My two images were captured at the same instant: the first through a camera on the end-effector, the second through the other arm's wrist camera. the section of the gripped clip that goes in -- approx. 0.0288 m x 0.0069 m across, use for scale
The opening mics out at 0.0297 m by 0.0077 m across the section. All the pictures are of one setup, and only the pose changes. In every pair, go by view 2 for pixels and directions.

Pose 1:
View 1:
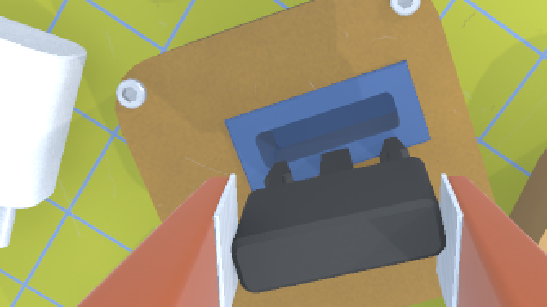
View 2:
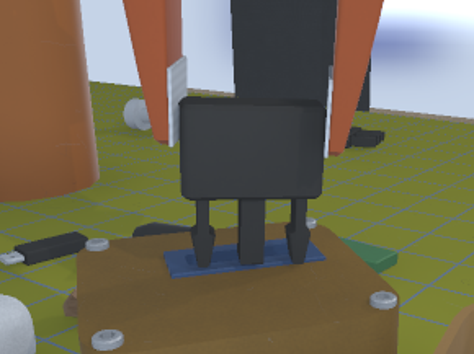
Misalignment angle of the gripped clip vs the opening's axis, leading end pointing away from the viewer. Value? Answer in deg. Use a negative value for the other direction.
4.0
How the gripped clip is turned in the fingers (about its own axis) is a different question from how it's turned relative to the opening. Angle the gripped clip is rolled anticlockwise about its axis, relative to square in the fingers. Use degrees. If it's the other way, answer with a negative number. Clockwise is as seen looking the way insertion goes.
12.7
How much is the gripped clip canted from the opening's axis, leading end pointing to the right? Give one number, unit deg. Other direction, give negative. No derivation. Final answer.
-3.2
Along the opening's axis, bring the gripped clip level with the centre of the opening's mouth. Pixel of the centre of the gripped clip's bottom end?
(250,263)

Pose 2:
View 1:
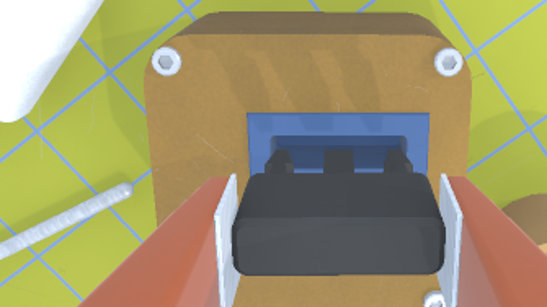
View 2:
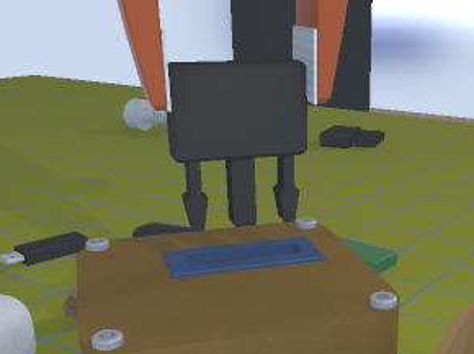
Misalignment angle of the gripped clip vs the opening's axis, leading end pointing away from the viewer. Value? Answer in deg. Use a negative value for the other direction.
0.0
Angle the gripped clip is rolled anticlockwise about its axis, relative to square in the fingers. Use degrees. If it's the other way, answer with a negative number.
0.0
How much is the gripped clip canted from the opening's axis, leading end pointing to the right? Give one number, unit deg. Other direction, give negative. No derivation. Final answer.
0.0
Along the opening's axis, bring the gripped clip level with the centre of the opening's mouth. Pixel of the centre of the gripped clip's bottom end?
(244,253)
